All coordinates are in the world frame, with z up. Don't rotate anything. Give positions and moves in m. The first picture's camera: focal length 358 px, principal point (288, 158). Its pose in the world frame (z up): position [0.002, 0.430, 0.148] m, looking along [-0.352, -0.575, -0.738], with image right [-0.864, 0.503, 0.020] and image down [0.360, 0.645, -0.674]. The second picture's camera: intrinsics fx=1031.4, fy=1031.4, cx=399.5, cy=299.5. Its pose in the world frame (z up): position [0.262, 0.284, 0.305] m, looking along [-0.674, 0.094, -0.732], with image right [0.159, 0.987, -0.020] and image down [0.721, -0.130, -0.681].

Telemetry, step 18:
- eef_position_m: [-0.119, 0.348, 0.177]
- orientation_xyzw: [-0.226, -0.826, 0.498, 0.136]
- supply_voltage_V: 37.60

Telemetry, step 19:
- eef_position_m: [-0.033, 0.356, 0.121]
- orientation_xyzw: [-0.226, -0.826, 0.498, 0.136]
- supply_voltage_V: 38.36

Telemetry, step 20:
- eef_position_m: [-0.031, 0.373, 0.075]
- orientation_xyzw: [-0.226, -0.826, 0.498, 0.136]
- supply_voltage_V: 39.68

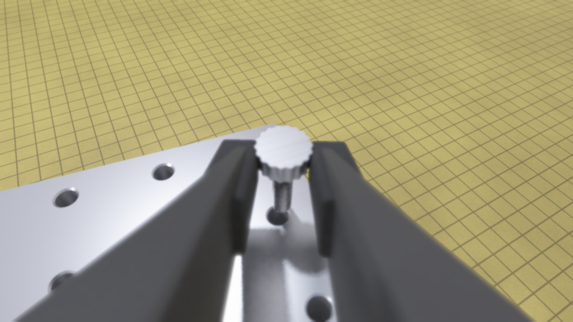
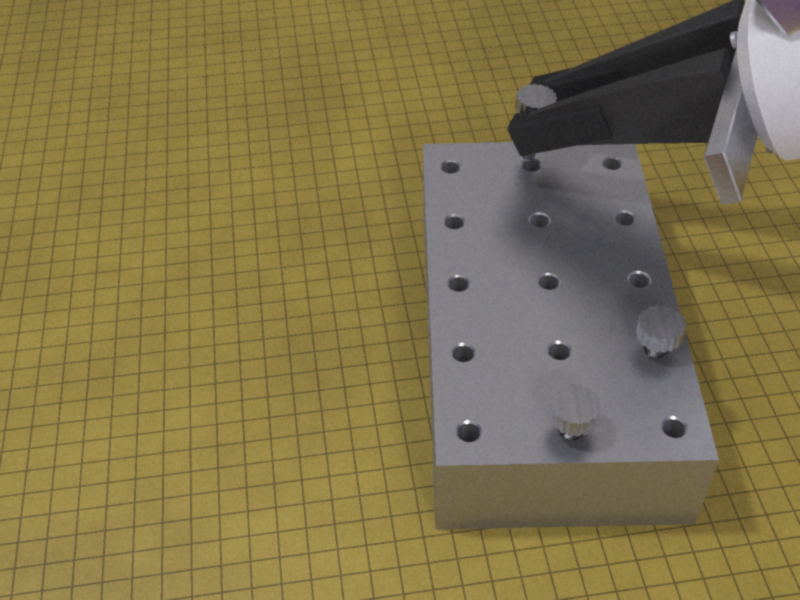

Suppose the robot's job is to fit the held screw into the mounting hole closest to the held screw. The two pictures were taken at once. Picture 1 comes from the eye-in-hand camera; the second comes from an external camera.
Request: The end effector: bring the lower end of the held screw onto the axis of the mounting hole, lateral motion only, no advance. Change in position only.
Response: [0.002, 0.001, 0.000]
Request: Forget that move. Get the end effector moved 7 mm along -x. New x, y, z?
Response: [-0.038, 0.373, 0.075]
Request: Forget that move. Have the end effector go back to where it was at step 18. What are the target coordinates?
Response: [-0.119, 0.348, 0.177]
